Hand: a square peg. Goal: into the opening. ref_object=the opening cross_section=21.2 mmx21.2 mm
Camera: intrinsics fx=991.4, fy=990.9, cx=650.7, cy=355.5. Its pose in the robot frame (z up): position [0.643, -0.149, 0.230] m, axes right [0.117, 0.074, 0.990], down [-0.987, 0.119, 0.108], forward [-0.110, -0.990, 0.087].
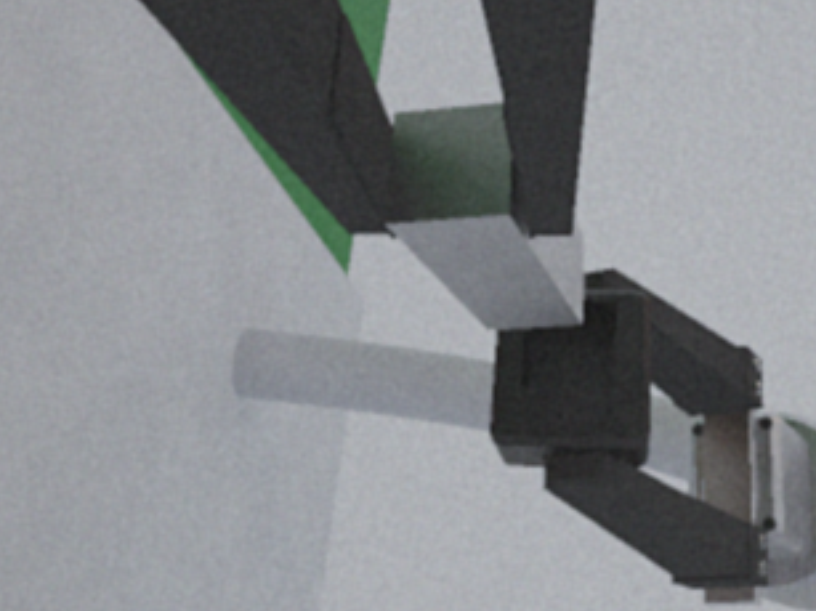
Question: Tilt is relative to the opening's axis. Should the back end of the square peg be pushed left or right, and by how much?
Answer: Right, 10.1°

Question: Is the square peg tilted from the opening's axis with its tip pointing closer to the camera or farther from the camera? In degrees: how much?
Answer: 0.2 deg farther

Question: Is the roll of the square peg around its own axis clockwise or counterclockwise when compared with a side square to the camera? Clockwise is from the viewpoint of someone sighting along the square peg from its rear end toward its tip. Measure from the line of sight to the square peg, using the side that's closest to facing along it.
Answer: Clockwise

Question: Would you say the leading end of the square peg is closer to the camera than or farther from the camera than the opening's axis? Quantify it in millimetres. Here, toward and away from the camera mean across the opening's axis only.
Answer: 6.0 mm farther

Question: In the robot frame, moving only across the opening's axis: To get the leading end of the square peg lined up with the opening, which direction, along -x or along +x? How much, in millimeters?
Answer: 3.7 mm -x

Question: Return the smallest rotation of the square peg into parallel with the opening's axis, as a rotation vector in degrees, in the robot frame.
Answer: [8, -5, -3]

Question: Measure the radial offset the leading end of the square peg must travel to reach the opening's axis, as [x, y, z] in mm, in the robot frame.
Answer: [-3.7, 2.5, 6.1]

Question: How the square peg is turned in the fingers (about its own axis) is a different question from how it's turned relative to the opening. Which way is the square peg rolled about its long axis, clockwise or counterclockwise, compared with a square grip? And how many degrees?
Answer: 0.2 deg counterclockwise

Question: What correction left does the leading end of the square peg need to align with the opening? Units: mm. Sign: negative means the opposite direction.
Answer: -4.6

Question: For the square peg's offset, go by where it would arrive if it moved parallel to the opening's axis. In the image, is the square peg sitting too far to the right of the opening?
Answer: No

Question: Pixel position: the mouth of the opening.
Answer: [569, 342]

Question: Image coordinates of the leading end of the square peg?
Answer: [535, 281]

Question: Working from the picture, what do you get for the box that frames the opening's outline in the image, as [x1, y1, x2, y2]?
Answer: [521, 299, 616, 387]

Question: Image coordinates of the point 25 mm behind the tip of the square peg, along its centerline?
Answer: [500, 232]

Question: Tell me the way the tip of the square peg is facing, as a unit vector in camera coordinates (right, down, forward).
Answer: [0.16, 0.30, 0.94]

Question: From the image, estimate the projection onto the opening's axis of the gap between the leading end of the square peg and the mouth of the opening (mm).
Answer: 23.5

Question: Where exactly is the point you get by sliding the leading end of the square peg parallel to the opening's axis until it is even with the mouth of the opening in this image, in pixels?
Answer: [545, 323]
